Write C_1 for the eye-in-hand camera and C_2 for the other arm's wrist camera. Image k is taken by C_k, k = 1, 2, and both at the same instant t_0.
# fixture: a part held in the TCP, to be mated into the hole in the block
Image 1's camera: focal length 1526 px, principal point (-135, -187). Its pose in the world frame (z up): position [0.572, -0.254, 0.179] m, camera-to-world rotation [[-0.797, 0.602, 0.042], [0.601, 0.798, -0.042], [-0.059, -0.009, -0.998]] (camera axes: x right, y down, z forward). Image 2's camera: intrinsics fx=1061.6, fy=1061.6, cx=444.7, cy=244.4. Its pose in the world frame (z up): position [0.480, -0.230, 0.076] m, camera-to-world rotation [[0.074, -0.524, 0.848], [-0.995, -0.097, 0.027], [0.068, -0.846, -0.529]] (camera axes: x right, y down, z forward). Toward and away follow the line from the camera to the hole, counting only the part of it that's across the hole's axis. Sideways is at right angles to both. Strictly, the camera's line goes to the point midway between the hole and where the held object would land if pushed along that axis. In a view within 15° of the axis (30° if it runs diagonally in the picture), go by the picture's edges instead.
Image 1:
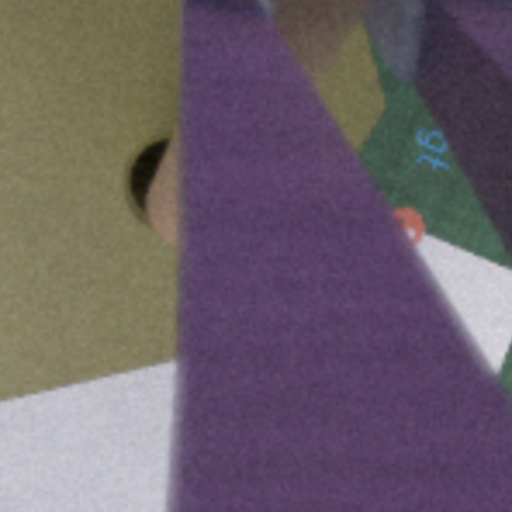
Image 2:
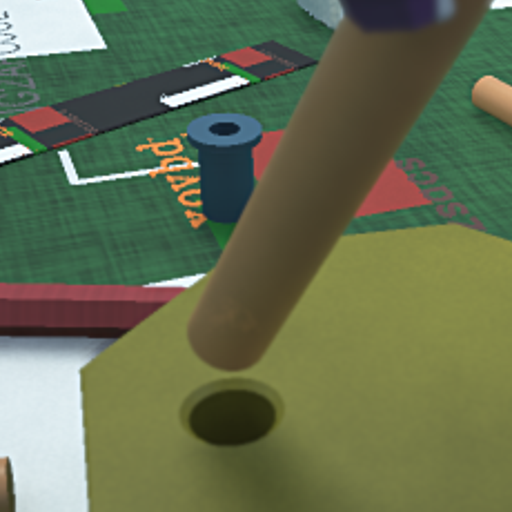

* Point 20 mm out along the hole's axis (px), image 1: (200, 225)
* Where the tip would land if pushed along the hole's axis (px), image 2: (231, 410)
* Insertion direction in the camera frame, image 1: [0.06, 0.01, 1.00]
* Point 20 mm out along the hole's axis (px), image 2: (225, 273)
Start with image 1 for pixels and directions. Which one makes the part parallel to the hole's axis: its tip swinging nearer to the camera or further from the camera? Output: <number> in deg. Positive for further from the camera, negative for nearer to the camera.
-26
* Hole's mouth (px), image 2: (232, 410)
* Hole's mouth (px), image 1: (173, 183)
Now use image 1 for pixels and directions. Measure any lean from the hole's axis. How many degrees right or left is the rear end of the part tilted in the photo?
16° right.
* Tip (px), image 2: (228, 334)
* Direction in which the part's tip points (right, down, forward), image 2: [-0.42, 0.53, 0.74]
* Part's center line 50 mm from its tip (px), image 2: (394, 45)
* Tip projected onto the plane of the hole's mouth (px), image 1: (173, 184)
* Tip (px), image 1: (188, 207)
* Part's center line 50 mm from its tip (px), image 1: (275, 43)
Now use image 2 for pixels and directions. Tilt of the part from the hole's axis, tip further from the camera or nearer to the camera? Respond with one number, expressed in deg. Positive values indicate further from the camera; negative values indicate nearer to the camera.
25
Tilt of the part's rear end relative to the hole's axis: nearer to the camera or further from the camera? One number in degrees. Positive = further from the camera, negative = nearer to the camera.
-25
